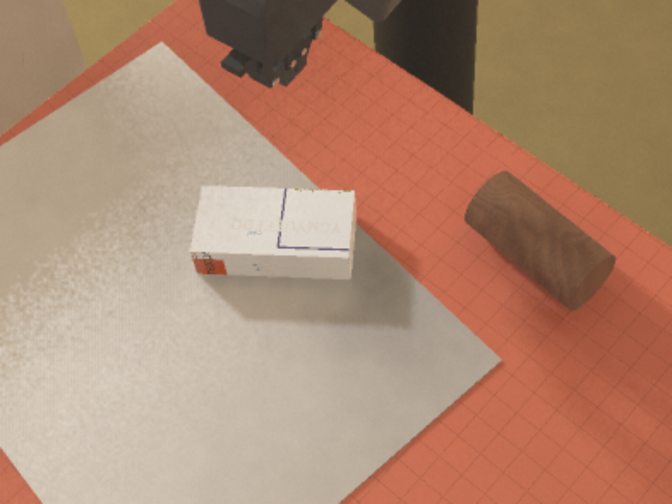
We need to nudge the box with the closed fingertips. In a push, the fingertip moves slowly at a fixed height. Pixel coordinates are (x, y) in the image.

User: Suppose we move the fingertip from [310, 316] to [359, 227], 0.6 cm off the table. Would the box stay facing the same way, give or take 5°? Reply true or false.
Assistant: false
